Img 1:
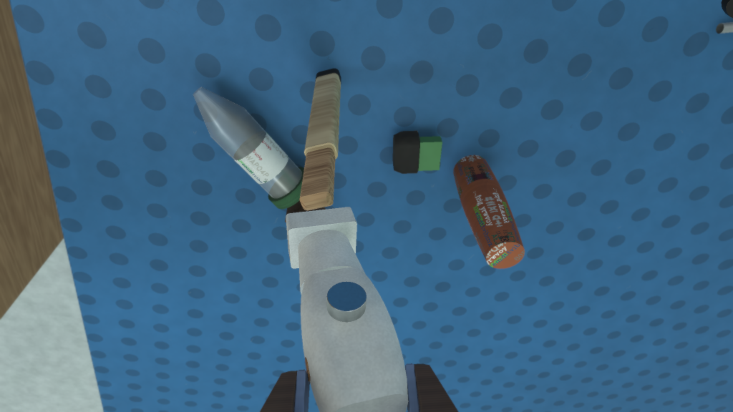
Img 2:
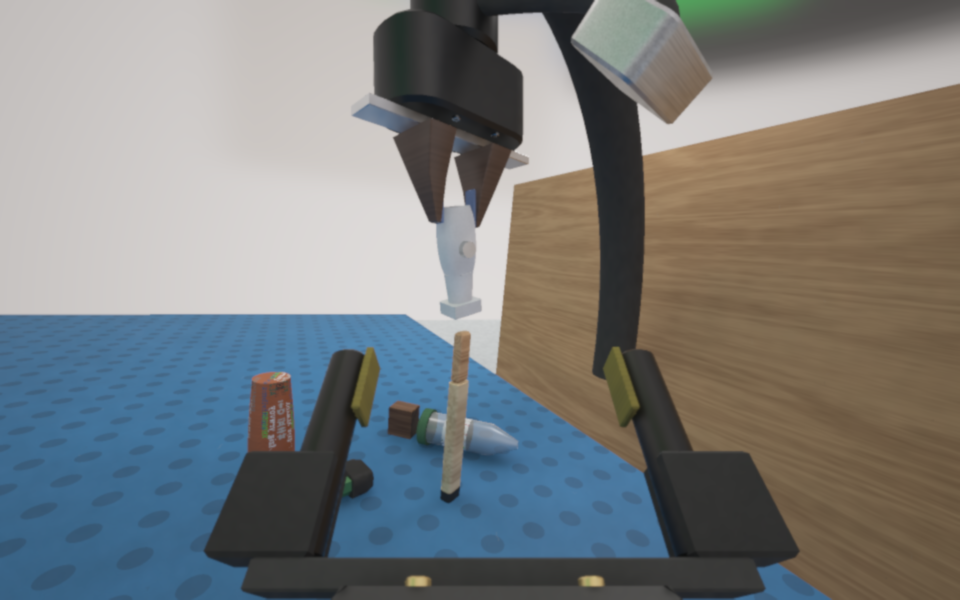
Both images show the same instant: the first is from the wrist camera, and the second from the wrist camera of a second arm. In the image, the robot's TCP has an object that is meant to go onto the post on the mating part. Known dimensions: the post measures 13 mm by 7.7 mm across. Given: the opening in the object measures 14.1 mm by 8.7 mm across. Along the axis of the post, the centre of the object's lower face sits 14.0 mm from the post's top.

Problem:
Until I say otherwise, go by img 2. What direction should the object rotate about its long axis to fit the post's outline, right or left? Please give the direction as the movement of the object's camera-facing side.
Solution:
Right
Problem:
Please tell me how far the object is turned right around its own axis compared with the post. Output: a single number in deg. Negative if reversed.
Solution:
-18
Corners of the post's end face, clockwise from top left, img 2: (457, 331), (464, 330), (468, 331), (461, 332)
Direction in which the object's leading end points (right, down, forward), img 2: [0.05, 0.94, 0.34]
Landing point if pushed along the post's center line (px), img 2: (459, 331)
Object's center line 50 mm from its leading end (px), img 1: (347, 336)
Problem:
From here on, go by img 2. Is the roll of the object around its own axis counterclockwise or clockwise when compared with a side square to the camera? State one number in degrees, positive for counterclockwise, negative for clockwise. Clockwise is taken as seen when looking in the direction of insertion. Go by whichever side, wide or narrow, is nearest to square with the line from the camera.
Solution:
36
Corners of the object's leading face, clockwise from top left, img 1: (285, 213), (351, 206), (349, 244), (288, 252)
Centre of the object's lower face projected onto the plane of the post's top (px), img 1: (321, 206)
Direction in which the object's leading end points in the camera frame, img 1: [-0.27, -0.58, 0.77]
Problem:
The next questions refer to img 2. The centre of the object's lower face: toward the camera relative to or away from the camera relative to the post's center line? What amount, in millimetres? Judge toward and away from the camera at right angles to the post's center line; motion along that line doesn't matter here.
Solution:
Toward, 0.3 mm
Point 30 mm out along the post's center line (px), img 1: (310, 257)
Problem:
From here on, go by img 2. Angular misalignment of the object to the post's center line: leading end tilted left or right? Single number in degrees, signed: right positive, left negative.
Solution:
8
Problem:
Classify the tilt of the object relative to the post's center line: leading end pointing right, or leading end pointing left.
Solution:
Right
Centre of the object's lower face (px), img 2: (461, 312)
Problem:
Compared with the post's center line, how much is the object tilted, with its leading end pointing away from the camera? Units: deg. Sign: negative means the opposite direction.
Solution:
11
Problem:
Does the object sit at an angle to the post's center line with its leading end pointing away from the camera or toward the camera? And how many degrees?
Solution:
Away, 11 deg
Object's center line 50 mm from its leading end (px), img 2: (456, 243)
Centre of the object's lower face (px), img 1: (319, 229)
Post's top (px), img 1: (316, 204)
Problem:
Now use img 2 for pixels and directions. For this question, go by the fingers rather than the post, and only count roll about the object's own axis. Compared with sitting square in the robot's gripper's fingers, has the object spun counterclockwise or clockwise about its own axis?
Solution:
Clockwise
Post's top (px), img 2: (463, 331)
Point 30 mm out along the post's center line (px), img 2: (466, 290)
